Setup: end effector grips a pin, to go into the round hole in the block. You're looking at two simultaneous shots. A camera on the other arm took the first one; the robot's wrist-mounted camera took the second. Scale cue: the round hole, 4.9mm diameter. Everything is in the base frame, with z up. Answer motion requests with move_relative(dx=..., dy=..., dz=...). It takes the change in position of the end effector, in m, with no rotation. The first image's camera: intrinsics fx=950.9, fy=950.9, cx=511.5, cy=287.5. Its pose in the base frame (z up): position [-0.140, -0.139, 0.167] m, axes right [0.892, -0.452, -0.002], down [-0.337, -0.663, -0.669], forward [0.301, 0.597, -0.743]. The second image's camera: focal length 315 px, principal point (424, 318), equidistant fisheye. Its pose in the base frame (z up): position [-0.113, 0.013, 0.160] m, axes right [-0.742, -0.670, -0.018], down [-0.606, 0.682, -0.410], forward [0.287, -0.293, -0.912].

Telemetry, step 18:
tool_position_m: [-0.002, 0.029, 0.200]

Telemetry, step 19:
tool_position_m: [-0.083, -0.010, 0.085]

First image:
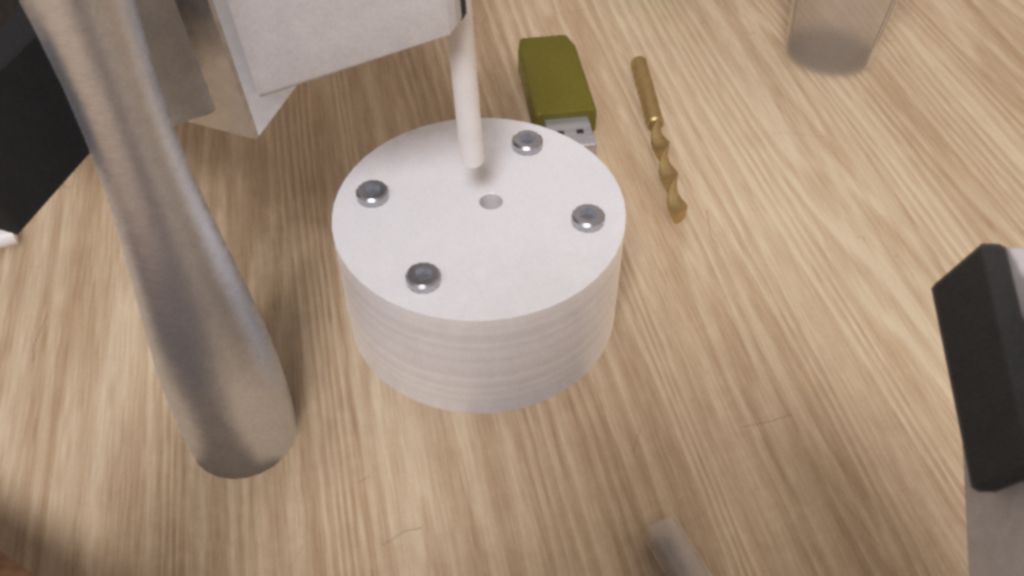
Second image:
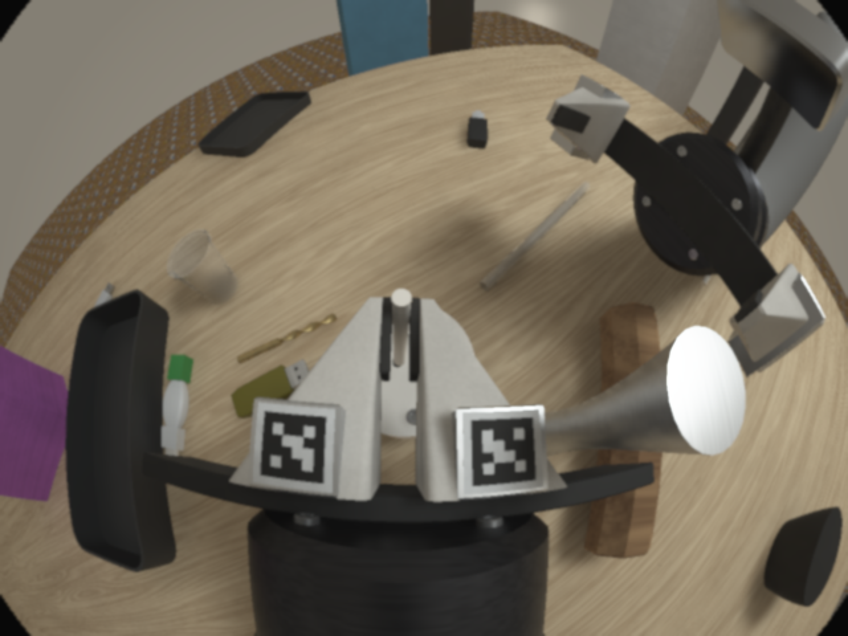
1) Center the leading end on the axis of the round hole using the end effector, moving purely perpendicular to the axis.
move_relative(dx=0.004, dy=-0.001, dz=0.000)
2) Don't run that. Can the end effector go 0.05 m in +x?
move_relative(dx=0.050, dy=0.000, dz=0.000)
